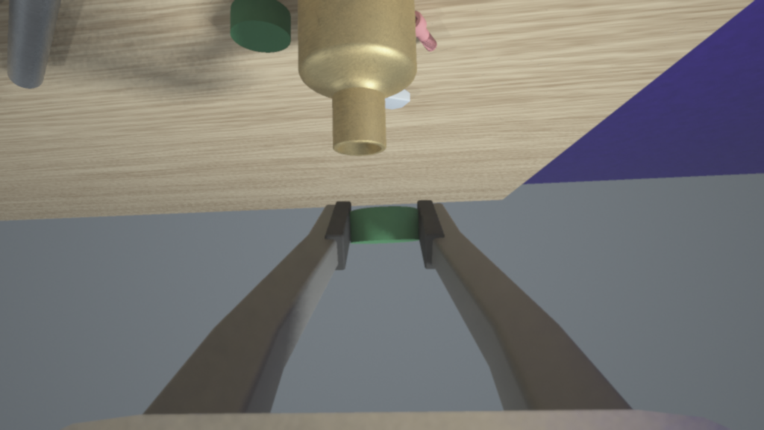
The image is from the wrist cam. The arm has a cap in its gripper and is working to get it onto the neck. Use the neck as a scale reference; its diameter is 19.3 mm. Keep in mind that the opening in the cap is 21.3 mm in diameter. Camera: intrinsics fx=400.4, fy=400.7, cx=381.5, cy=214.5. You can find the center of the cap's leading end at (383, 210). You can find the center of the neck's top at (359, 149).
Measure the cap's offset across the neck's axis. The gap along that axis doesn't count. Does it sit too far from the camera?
Yes.
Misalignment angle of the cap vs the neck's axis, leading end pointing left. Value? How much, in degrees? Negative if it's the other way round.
1
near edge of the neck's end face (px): (358, 141)
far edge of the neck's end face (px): (360, 156)
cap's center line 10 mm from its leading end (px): (384, 237)
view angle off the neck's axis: 74 degrees
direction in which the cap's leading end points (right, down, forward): [-0.04, -0.99, 0.11]
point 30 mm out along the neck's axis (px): (361, 232)
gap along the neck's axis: 21.7 mm
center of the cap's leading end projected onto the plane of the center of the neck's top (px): (382, 154)
